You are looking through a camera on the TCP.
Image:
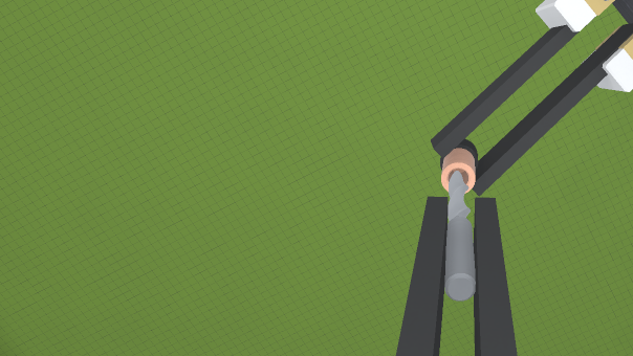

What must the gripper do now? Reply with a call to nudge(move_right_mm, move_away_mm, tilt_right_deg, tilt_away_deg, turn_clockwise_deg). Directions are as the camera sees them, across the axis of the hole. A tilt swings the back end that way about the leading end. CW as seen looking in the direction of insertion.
nudge(-0.1, 3.3, -1, 0, 0)

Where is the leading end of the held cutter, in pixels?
(458, 179)

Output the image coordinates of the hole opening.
(458, 178)

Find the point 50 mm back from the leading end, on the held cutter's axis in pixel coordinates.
(459, 247)

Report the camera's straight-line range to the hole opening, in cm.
19.2 cm

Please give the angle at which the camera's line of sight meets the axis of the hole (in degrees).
22 degrees

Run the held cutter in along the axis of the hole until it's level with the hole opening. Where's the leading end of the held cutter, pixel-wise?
(458, 170)
